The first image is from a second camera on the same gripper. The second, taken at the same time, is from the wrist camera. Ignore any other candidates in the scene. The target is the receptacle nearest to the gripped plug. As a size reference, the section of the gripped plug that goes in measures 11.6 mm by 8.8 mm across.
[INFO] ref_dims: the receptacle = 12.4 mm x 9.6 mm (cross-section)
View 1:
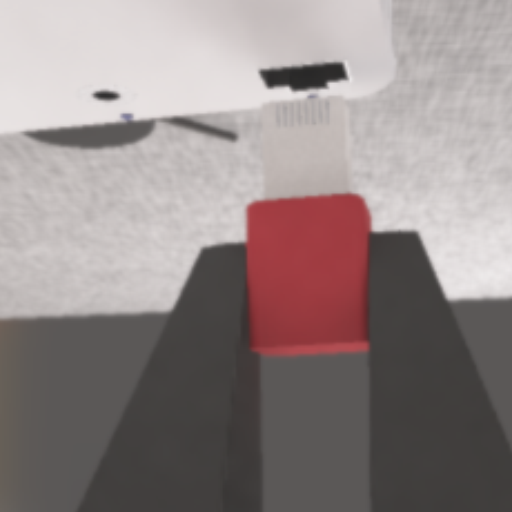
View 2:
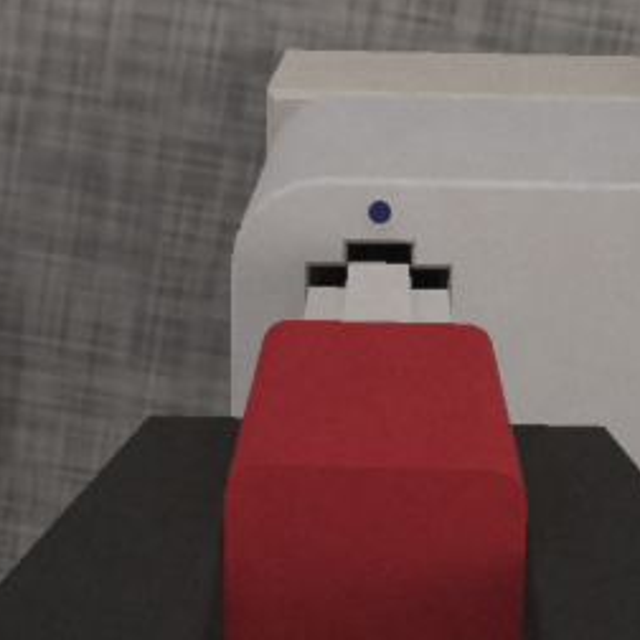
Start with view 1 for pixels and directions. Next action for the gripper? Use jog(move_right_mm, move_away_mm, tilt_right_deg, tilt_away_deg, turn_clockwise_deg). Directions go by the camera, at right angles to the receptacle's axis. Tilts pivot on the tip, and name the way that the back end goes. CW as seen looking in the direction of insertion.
jog(-0.1, -0.3, 0, 0, 0)
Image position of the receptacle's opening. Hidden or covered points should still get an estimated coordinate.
(304, 75)
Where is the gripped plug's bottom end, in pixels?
(305, 106)
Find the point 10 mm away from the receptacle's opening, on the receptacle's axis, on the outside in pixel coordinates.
(307, 141)
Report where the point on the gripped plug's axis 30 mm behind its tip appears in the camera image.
(314, 314)
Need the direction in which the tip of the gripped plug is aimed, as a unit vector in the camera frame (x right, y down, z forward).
[-0.04, -0.98, 0.20]
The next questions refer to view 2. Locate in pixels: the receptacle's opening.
(378, 306)
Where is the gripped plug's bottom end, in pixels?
(377, 324)
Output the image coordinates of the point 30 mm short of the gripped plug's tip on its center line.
(374, 534)
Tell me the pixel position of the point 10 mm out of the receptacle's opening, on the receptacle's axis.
(377, 355)
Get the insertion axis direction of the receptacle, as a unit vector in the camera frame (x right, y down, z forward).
[0.02, -0.15, 0.99]
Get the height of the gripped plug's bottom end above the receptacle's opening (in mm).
5 mm
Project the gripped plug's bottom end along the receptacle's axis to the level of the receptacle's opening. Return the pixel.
(378, 303)
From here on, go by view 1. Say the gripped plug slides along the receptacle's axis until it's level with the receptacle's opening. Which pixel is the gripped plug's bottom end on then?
(304, 75)
